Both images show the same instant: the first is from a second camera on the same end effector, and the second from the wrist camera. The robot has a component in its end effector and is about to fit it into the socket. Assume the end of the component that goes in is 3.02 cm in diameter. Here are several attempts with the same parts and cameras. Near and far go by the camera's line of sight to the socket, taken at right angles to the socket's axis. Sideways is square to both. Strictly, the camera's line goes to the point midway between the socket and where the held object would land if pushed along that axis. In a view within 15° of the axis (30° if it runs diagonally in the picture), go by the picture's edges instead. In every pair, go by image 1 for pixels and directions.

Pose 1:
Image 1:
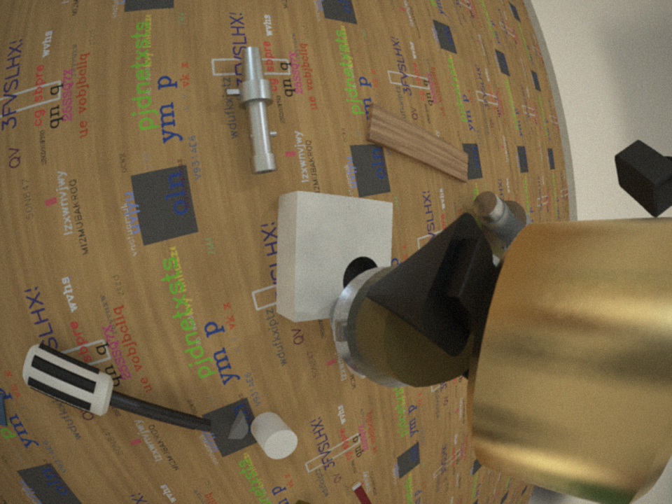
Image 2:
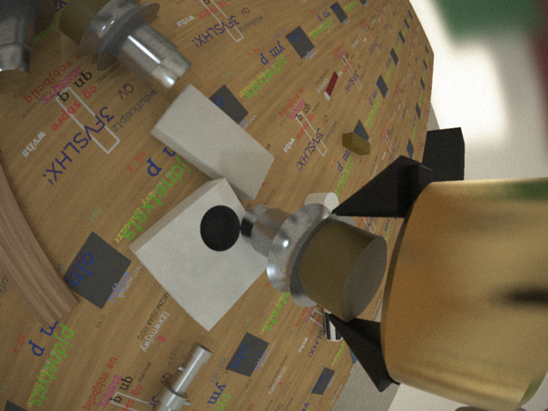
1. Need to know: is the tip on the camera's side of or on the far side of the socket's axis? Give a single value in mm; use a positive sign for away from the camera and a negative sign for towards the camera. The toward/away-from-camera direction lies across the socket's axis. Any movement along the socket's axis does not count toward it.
-6.7

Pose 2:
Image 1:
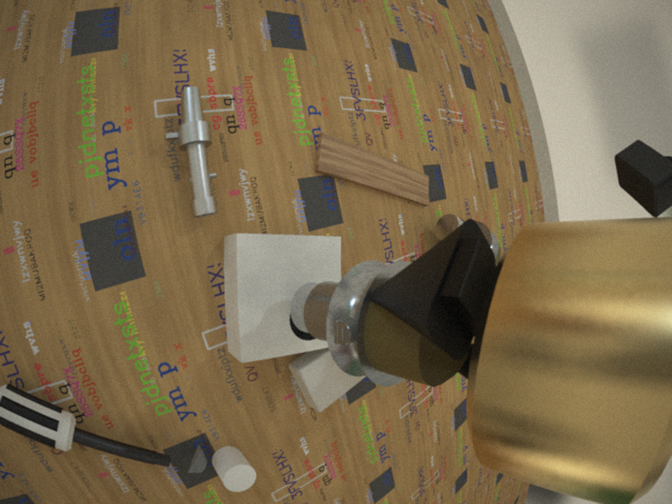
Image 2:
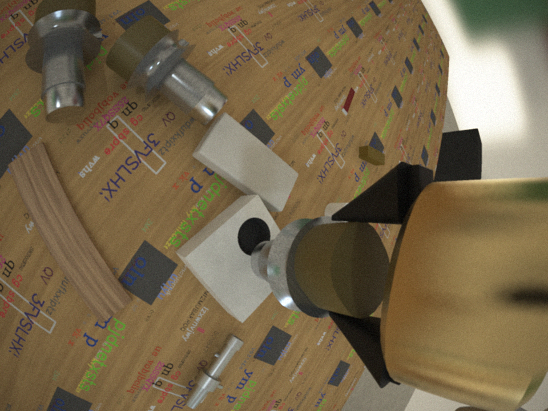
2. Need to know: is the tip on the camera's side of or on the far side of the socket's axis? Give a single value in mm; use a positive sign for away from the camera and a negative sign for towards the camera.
-15.2

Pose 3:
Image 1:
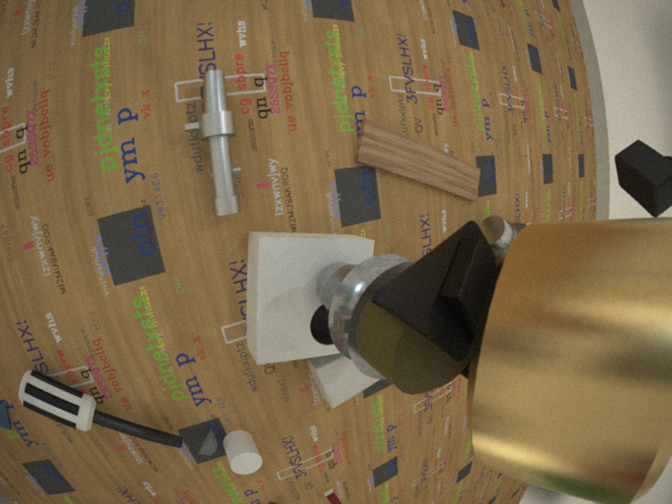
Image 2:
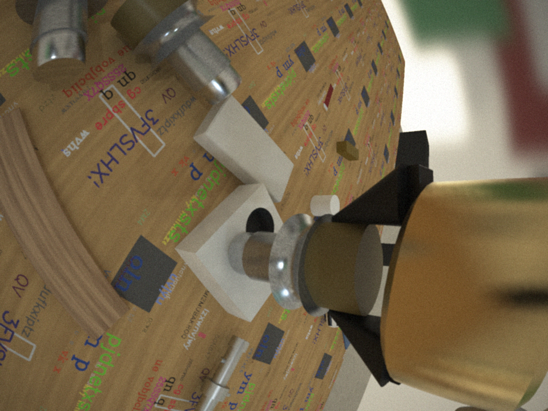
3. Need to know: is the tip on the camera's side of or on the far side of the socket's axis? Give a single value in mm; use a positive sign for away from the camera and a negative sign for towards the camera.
-15.1
